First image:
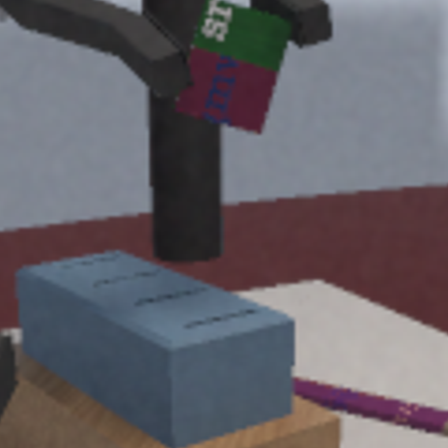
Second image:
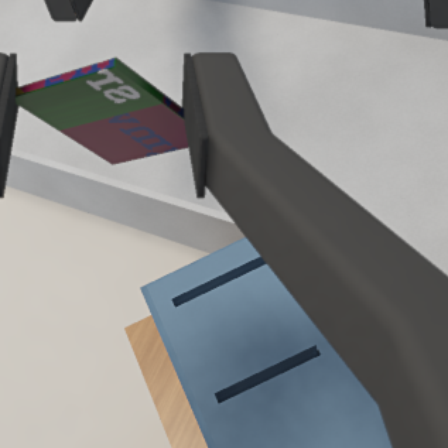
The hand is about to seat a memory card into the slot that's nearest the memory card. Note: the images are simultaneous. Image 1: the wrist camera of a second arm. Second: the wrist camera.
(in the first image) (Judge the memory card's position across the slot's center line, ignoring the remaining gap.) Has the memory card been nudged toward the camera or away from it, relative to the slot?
Away from it

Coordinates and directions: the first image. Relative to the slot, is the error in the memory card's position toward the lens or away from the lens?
Away from the lens

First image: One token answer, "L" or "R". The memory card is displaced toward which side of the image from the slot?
L

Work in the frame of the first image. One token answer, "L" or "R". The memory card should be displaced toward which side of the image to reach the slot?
R

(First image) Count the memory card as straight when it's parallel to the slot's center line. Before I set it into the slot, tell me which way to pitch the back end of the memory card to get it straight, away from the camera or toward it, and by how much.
Toward the camera by 14°

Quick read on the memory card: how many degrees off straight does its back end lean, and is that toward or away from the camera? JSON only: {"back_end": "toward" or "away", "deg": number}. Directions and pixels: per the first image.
{"back_end": "away", "deg": 14}

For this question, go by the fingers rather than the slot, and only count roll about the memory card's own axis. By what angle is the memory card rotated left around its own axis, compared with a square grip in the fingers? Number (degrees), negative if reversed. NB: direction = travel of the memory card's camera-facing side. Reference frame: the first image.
6

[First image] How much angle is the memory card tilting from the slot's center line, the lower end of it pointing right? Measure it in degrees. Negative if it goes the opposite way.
-16

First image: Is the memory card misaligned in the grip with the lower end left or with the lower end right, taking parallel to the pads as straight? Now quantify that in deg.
37 degrees left

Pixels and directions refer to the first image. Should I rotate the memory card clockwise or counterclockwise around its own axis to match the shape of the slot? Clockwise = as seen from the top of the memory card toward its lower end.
counterclockwise

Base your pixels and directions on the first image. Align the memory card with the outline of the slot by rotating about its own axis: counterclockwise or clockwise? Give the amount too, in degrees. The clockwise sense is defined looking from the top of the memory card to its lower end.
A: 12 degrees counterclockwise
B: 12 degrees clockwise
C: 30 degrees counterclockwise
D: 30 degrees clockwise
C

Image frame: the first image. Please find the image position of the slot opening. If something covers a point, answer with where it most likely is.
(222, 318)

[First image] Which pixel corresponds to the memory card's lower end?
(217, 122)

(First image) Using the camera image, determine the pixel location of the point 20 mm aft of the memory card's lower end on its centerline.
(237, 51)

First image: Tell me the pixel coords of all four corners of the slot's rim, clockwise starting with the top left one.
(182, 325), (254, 308), (260, 311), (187, 327)

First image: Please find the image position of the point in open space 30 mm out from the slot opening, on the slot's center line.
(221, 210)

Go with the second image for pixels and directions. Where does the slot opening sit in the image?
(220, 280)

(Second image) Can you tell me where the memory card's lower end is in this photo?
(162, 149)

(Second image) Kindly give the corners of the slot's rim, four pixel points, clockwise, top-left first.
(171, 298), (264, 254), (269, 262), (175, 307)

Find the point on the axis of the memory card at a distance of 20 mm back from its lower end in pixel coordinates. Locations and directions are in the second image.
(101, 107)

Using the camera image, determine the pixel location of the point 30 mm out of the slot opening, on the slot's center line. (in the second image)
(188, 209)

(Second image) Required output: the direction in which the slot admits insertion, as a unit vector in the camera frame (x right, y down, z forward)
[0.31, 0.64, 0.70]

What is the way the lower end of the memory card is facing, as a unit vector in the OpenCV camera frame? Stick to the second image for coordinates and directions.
[0.60, 0.42, 0.68]

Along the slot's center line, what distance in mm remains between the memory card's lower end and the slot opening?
53.3 mm

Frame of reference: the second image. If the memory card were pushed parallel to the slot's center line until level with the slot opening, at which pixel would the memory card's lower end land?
(223, 286)

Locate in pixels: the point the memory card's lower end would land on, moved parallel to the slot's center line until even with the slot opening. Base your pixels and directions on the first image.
(218, 316)
